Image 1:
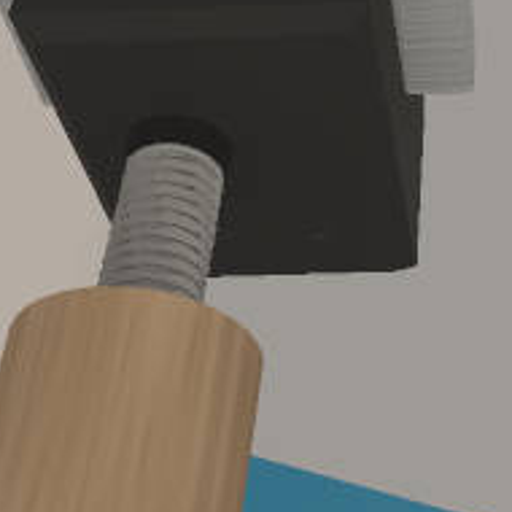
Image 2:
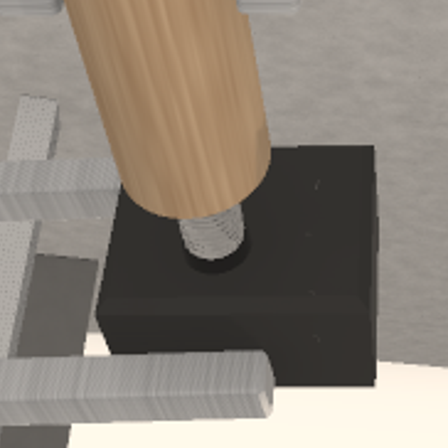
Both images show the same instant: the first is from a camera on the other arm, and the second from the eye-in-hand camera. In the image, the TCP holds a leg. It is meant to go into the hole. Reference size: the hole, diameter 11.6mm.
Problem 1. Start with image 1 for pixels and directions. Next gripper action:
It's lined up and straight, so push it straight in.

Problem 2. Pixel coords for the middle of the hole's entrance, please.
(180, 151)

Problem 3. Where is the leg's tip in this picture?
(175, 171)

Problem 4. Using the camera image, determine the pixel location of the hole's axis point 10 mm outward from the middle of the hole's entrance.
(163, 230)

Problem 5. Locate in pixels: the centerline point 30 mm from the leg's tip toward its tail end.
(119, 444)

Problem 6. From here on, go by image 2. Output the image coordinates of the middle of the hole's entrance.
(216, 243)

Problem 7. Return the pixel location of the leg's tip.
(214, 234)

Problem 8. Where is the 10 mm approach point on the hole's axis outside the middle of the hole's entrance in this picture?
(208, 208)

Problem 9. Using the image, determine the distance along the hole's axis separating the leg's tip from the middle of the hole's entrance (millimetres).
3 mm

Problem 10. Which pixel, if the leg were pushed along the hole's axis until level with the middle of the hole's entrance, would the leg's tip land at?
(216, 243)

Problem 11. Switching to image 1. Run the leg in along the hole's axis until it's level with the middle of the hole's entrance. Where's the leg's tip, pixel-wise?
(180, 151)
